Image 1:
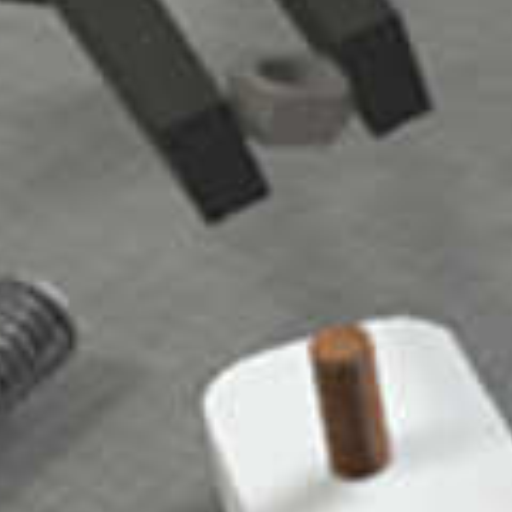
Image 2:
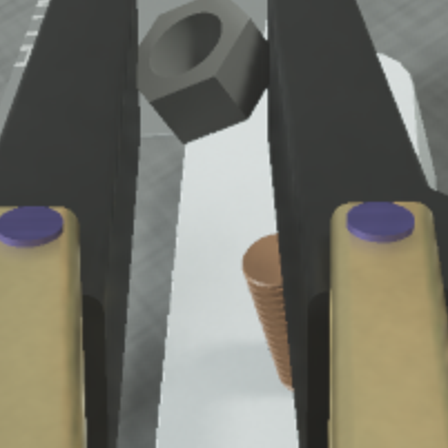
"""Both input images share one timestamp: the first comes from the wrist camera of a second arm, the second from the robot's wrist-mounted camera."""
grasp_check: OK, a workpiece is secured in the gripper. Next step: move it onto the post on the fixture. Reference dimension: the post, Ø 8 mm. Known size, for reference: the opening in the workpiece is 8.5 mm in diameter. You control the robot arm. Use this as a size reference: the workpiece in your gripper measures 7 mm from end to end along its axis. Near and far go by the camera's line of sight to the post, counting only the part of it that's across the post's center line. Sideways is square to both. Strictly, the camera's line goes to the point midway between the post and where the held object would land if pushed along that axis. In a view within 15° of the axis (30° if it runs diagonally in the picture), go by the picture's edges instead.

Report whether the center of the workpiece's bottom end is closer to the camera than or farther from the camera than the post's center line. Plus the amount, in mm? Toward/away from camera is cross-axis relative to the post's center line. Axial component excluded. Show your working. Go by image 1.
Image 1: leading end at [286, 125], post at [340, 341]
Image 2: leading end at [220, 88], post at [274, 258]
Let g be the gap along the axis, d the offset away from image 1's camera, and s the offset to the right in image 1
s ≈ -1.7 mm
In image 1 it looks 26.2 mm out along the axis: 0.82 g + 0.57 d = 26.2
In image 2 it looks 17.3 mm out along the axis: 0.69 g - 0.66 d + 0.3 s = 17.3
Solving: g = 29.4 mm, d = 3.7 mm
Final answer: farther, 3.7 mm
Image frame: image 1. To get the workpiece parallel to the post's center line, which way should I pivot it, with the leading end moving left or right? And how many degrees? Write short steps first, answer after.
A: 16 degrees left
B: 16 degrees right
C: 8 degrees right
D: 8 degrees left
Leading end at [286, 125]
10 mm back along its center line: [298, 47]
If it were straight, that would be at [273, 51]
The difference has a component of 25.3 px right
At about 9.12 px/mm, that's 25.3 / 9.12 = 2.8 mm
Its rear end leans asin(2.8 / 10) = 16° that way, so its leading end points left
Final answer: B
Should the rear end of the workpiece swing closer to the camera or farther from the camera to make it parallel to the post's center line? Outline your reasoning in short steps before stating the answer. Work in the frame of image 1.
If it were straight, the workpiece would be seen about 61° from end-on
It's seen about 66° from end-on
Its rear end leans 66 - 61 = 5° farther from the camera, so its leading end points closer to the camera
Final answer: closer
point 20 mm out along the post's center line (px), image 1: [316, 205]
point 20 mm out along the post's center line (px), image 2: [232, 130]
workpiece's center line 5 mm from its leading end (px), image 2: [194, 56]
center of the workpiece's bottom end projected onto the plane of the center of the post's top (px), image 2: [283, 283]
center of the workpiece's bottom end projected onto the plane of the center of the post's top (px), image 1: [322, 328]
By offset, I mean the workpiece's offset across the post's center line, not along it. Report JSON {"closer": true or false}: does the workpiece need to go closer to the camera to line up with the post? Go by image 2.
{"closer": false}
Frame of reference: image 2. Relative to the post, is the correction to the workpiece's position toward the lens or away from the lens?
Away from the lens
